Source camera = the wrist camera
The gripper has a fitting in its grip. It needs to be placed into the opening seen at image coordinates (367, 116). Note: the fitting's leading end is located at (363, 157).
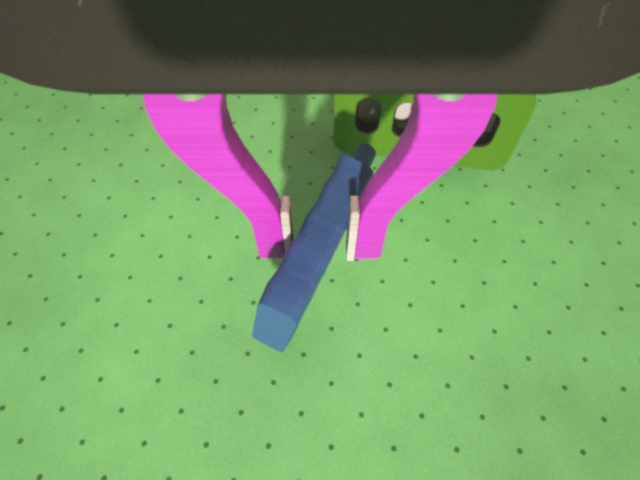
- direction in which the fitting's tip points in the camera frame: [0.41, -0.76, 0.50]
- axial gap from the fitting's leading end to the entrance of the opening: 27.1 mm
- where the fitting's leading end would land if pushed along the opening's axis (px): (373, 104)
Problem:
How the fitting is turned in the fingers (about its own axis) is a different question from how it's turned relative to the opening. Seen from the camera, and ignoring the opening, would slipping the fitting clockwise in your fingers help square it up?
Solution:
No
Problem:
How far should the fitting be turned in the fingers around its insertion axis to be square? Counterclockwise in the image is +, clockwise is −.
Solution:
12°
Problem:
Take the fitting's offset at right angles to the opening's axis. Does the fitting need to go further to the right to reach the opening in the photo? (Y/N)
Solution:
N
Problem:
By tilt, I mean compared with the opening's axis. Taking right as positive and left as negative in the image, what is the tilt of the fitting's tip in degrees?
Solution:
14°
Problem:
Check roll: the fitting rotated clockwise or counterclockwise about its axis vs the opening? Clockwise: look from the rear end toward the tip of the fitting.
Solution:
clockwise
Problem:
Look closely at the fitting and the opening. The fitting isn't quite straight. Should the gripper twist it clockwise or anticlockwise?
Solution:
anticlockwise
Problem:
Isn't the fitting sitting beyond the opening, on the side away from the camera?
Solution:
No
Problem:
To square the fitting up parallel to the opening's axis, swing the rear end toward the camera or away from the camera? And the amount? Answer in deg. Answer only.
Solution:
1° toward
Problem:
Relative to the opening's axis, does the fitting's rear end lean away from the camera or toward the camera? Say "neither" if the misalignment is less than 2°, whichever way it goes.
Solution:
neither
